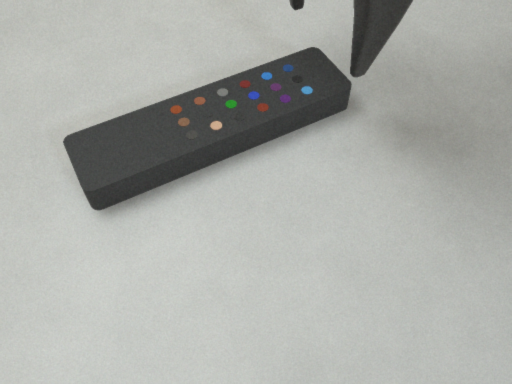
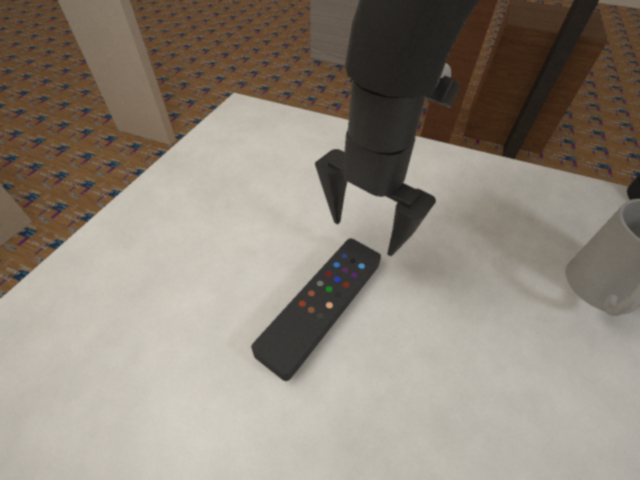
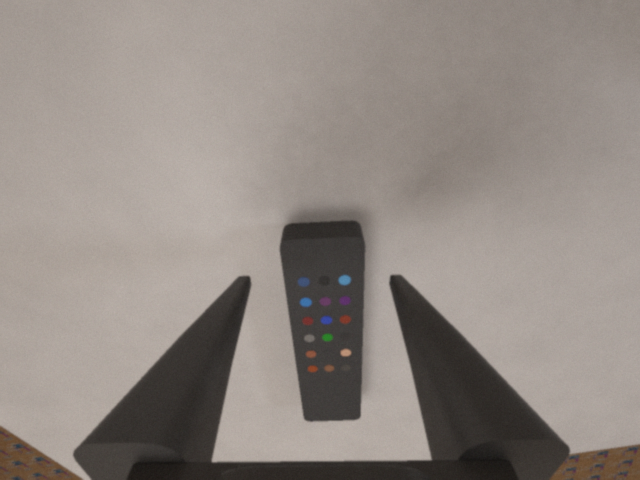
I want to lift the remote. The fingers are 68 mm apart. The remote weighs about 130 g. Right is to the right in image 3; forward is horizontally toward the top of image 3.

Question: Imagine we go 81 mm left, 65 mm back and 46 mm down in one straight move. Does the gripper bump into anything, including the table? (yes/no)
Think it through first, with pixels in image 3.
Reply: Path of the gripper's tip: (320, 280) to (207, 311)
Height above the table: 42 mm to -3 mm
After 60 mm, a finger hits the remote at (306, 303).
Answer: yes
